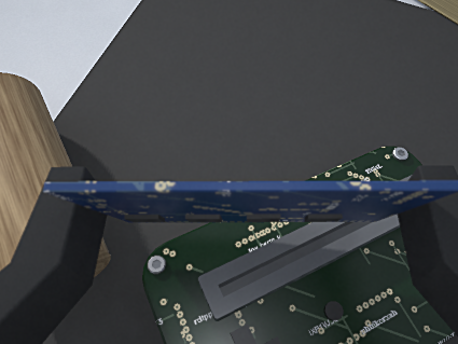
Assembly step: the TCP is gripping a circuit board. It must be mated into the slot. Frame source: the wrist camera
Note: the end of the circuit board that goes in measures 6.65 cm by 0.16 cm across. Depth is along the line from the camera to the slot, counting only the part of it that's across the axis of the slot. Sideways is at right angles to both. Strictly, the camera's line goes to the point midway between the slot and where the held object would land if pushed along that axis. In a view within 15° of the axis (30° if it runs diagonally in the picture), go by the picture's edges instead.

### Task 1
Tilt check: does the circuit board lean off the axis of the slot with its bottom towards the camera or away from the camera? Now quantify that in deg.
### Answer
14° away

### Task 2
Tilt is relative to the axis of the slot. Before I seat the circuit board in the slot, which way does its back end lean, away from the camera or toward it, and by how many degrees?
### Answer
Toward the camera, by 14 degrees.
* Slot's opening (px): (331, 235)
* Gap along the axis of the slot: 3.9 mm
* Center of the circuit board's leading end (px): (251, 219)
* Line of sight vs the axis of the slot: 24°
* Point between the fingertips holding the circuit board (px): (251, 185)

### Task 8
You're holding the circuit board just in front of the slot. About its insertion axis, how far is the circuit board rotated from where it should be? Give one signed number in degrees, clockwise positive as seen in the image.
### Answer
+26°

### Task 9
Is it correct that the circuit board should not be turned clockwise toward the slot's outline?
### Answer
Yes
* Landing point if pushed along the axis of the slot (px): (250, 224)
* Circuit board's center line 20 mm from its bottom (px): (251, 208)
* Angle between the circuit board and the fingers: 73°
